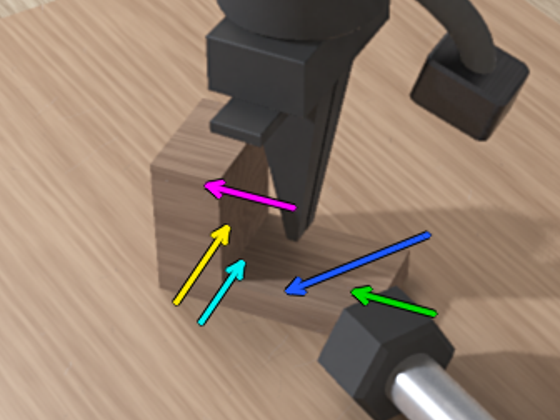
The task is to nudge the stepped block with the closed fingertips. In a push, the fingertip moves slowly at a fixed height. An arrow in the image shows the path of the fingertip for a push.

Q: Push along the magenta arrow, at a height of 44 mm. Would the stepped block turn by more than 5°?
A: No
